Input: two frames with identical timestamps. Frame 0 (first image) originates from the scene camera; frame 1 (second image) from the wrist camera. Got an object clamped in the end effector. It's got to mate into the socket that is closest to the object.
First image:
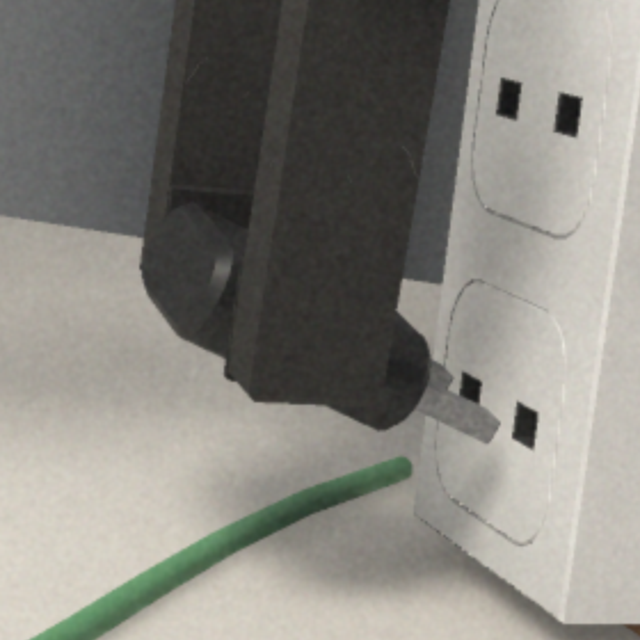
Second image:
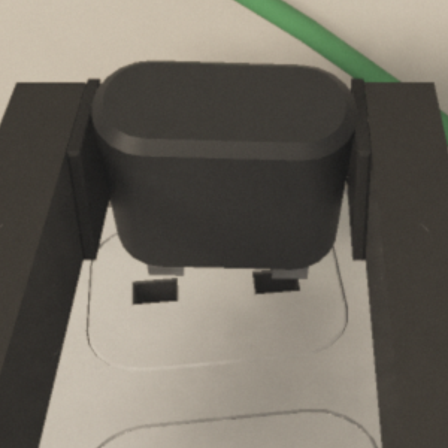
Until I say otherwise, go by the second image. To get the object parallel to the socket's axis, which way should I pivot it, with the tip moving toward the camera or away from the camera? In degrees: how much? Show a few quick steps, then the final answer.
If it were straight, the object would be seen about 46° from end-on
It's seen about 25° from end-on
Its rear end leans 46 - 25 = 21° toward the camera, so its tip points away from the camera
Answer: Toward, 21°
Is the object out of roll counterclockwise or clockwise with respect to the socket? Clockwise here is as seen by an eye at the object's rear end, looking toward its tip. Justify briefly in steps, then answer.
Across its tip, its midline runs from (149, 266) to (307, 270)
Matched to the socket, that would run from (149, 274) to (306, 261)
So it's rolled about 7° clockwise
Answer: Clockwise
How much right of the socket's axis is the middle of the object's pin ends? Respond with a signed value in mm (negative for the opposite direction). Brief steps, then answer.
Tip at (228, 268), socket at (215, 286)
Gap along the axis ≈ 4.3 mm
Pushed straight in, it lands at (229, 285)
Its miss has a component of 13.5 px right
Scale that way ≈ 5.5 px/mm
Offset = 13.5 / 5.5 = 2.5 mm
Answer: 2.5
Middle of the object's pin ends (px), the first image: (465, 404)
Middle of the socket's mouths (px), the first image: (496, 409)
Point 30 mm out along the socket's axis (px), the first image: (318, 401)
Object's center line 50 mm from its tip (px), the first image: (195, 272)
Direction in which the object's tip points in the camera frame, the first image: [0.82, 0.38, 0.44]
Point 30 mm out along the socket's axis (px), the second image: (208, 155)
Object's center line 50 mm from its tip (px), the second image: (225, 114)
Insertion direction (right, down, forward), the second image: [0.00, 0.81, 0.58]
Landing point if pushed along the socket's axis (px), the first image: (490, 405)
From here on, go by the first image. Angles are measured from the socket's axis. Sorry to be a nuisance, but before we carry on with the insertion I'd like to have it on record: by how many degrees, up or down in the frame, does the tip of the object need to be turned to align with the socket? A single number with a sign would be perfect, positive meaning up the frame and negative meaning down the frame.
+21°
